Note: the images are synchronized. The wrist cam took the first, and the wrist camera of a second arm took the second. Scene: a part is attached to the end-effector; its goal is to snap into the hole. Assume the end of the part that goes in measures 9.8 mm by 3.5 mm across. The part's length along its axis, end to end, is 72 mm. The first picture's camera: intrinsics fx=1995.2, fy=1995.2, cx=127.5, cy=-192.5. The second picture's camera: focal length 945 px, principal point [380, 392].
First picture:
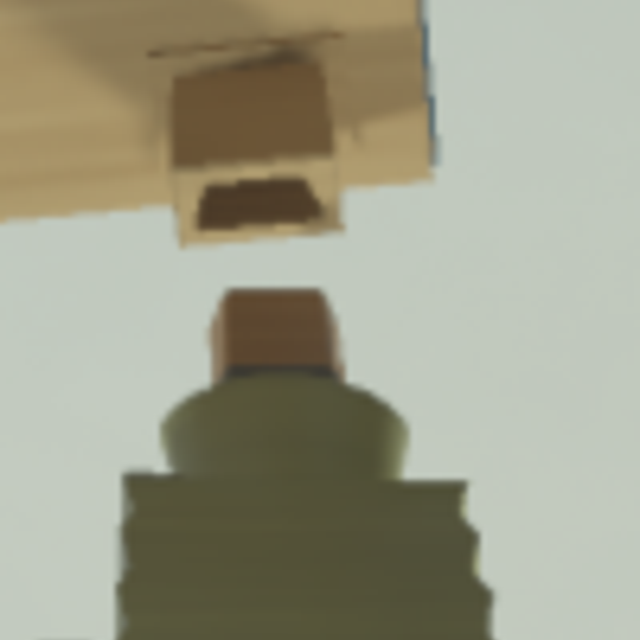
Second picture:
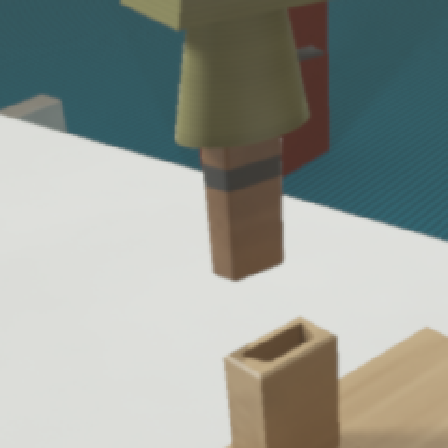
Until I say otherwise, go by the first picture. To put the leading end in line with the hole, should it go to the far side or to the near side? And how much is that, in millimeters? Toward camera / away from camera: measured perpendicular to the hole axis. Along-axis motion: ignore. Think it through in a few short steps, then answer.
The first picture: leading end at [274, 307], hole at [257, 203]
The second picture: leading end at [252, 267], hole at [281, 343]
Let g be the gap along the axis, d the offset away from the first picture's camera, and s the offset to the right in the first picture
s ≈ 0.8 mm
In the first picture it looks 7.7 mm out along the axis: 0.44 g + 0.9 d = 7.7
In the second picture it looks 9.5 mm out along the axis: 0.83 g + 0.43 d - 0.34 s = 9.5
Solving: g = 9.8 mm, d = 3.7 mm
Answer: near side, 3.7 mm

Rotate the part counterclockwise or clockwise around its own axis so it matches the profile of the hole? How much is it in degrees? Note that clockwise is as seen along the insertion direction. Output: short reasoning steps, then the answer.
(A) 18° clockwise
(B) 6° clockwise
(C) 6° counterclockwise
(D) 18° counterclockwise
Across its leading end, its midline runs from [213, 306] to [334, 307]
Matched to the hole, that would run from [214, 312] to [334, 301]
So it's rolled about 6° clockwise
Answer: C

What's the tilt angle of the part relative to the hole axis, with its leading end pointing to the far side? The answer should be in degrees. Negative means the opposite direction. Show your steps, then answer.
Leading end at [274, 307]
30 mm back along its center line: [292, 543]
If it were straight, that would be at [291, 555]
The difference has a component of 11.3 px to the near side
At about 14.32 px/mm, that's 11.3 / 14.32 = 0.8 mm
Its back end leans asin(0.8 / 30) = 2° that way, so its leading end points to the far side
Answer: +2

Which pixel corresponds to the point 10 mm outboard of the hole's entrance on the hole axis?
[260, 263]

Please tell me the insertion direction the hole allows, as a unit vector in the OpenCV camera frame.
[0.04, -0.26, 0.96]

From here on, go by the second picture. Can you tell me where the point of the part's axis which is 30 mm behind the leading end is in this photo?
[238, 15]

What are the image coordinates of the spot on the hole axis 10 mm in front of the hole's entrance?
[277, 275]

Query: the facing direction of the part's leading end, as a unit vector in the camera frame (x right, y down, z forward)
[-0.03, 0.79, 0.61]

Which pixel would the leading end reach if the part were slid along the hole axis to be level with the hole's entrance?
[257, 334]

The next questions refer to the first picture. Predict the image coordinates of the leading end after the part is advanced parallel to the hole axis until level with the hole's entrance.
[269, 245]
